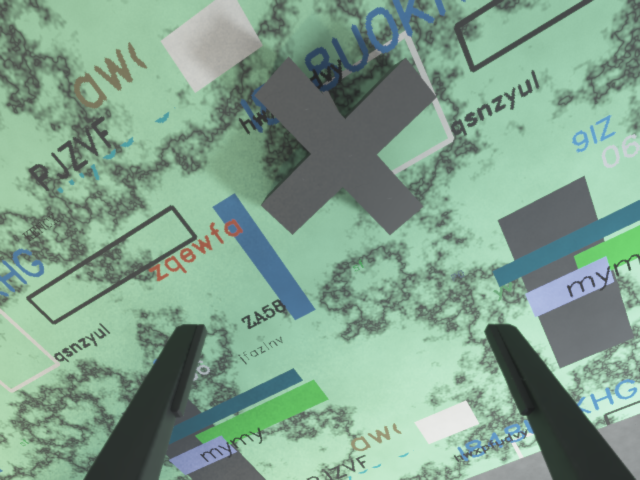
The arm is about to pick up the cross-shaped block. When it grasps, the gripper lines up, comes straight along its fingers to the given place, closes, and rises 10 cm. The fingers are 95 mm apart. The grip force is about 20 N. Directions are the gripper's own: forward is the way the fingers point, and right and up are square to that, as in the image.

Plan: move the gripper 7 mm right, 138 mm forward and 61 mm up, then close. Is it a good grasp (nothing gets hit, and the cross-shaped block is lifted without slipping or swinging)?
No.

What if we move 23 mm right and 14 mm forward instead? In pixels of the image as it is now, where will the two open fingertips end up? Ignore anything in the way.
(277, 295) and (531, 295)

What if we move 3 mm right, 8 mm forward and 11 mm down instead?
(226, 325) and (475, 324)

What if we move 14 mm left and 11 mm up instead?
(153, 307) and (451, 307)

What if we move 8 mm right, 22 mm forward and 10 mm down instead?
(244, 294) and (475, 294)
